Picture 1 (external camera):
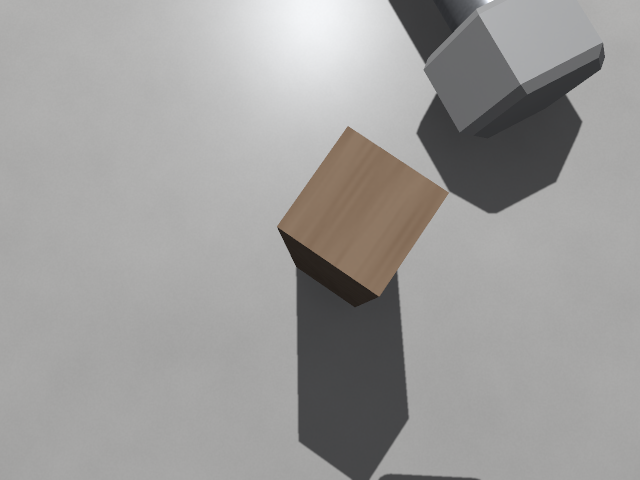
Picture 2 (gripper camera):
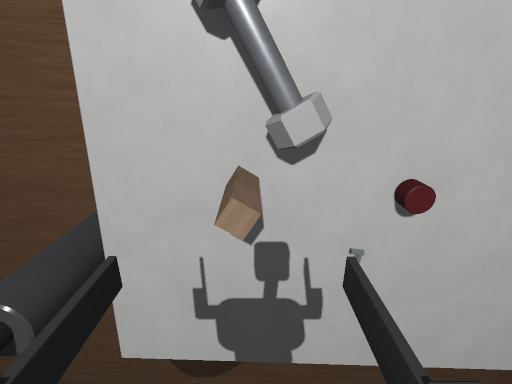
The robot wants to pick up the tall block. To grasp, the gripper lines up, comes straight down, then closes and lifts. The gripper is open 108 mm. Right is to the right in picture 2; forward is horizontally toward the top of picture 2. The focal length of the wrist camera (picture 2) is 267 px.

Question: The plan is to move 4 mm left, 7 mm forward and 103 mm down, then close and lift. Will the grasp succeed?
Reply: No.

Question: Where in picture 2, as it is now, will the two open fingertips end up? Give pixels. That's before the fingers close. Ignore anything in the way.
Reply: [172, 186] and [301, 186]

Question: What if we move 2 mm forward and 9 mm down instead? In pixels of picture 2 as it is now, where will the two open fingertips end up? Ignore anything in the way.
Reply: [127, 255] and [338, 256]

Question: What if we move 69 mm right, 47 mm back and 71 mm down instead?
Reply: [259, 264] and [394, 264]

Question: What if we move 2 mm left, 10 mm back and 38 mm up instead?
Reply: [71, 359] and [366, 358]

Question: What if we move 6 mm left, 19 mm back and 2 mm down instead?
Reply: [116, 299] and [326, 299]
